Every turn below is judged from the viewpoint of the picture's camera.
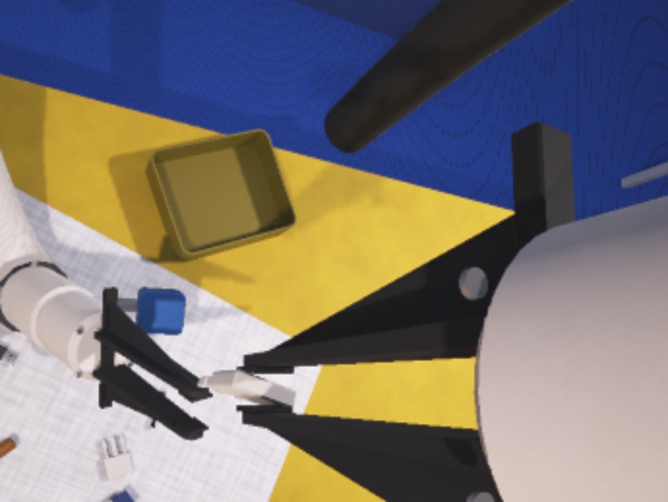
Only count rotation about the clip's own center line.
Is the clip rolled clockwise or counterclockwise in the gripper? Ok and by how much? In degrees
clockwise, 17°
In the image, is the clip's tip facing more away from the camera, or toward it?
away
